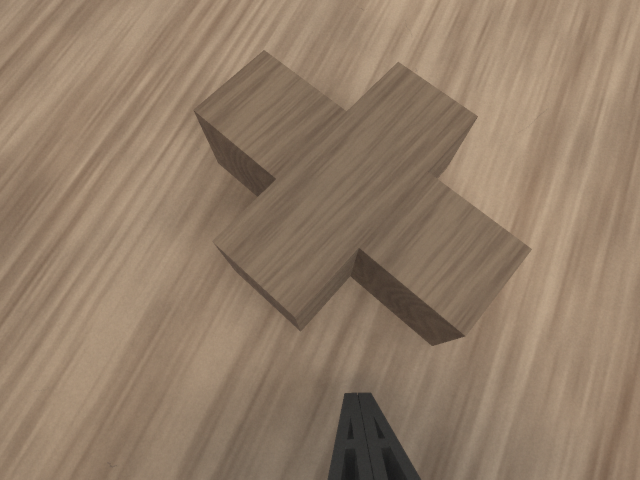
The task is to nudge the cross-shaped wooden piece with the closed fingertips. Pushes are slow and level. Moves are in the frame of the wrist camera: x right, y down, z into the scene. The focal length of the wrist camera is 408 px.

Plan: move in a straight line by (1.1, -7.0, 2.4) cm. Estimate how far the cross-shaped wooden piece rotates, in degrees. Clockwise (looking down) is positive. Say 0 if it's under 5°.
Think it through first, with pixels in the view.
The push goes from (357, 407) to (383, 161).
In the view, it goes mostly up.
The center of mass is at (348, 198). Projected to the push's height, it's at (347, 204).
The push's line passes right of the center of mass.
Pushing up, right of the center of mass, turns it counterclockwise.
Answer: -32

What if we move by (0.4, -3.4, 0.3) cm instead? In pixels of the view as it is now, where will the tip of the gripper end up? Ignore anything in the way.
(372, 277)
